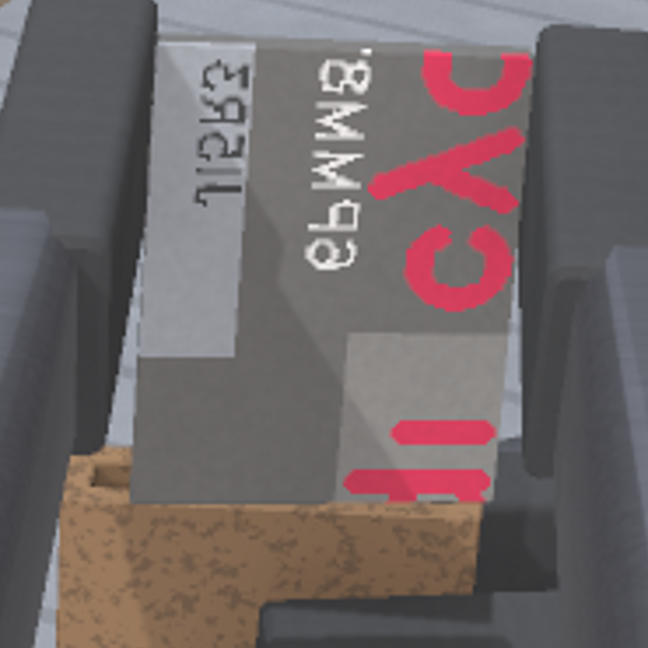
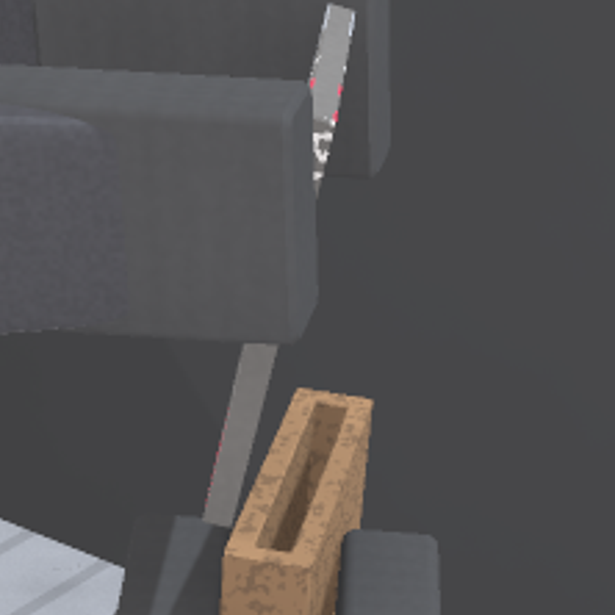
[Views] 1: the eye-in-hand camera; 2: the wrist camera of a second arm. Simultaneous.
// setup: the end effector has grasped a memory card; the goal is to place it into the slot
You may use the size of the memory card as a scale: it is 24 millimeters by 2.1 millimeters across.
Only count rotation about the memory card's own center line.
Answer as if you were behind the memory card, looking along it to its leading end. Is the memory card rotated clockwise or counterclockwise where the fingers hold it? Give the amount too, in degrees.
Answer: counterclockwise, 7°

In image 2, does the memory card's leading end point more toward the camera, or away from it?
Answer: away

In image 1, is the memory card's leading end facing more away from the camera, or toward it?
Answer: away

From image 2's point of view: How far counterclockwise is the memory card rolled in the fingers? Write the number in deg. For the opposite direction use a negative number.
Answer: 7
